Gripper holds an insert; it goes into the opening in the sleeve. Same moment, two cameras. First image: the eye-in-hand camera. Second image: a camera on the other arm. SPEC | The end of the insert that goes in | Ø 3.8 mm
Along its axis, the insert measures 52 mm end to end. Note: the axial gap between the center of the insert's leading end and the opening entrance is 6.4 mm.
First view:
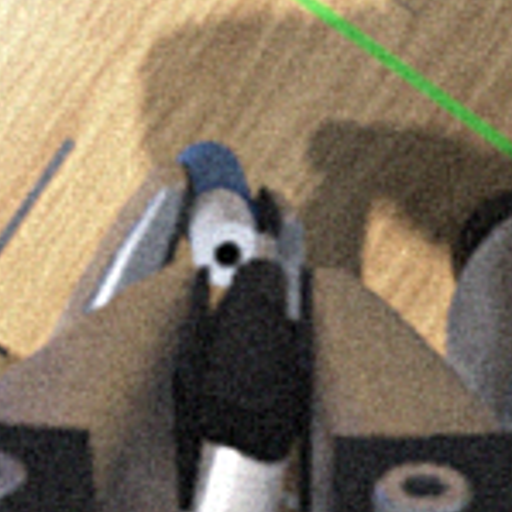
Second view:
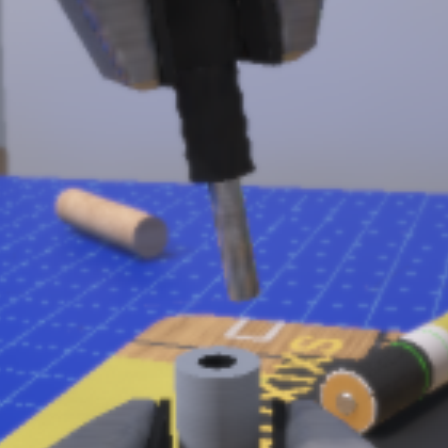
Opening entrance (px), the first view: [227, 254]
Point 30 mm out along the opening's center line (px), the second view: [213, 100]
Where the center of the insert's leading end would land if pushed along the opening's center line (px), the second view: [245, 346]
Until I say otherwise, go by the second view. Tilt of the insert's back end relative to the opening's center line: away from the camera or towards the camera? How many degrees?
Towards, 1°
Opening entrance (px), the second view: [217, 361]
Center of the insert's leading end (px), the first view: [263, 246]
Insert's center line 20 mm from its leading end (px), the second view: [214, 130]
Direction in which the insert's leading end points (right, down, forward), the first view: [-0.01, -0.15, 0.99]
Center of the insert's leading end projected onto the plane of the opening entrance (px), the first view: [258, 230]
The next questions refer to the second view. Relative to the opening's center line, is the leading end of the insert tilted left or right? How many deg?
Right, 9°
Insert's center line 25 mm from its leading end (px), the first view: [256, 317]
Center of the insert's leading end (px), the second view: [244, 296]
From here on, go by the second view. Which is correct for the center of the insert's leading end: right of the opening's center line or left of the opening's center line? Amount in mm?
Right, 3.3 mm
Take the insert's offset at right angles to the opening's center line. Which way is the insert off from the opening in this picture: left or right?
right
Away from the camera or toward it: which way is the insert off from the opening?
away
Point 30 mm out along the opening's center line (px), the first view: [251, 345]
